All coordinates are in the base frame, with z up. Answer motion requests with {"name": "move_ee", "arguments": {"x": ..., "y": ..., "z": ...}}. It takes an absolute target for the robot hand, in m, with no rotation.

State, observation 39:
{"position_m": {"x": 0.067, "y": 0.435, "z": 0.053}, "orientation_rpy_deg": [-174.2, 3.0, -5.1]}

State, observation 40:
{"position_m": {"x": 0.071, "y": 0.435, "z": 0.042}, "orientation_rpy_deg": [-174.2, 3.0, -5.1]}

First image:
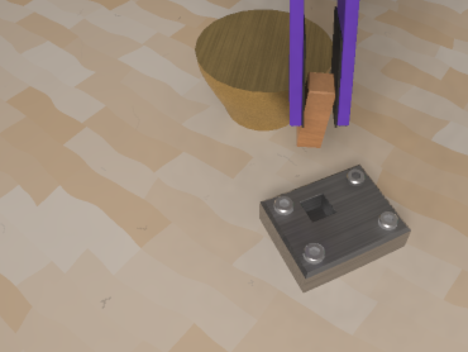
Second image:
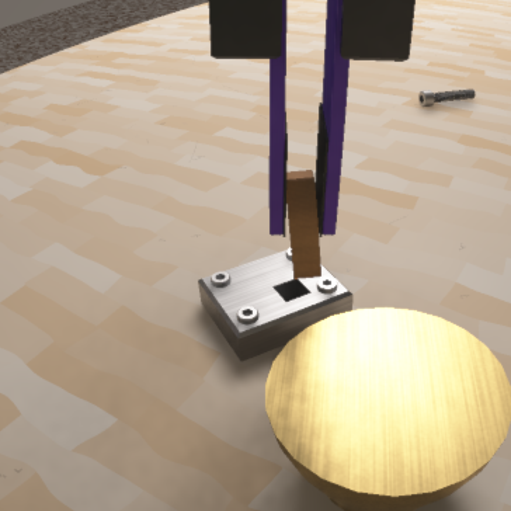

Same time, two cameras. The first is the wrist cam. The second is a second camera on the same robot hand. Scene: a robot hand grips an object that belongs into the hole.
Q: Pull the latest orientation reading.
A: [-174.2, 3.0, -5.1]

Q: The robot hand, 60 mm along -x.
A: {"name": "move_ee", "arguments": {"x": 0.011, "y": 0.435, "z": 0.042}}
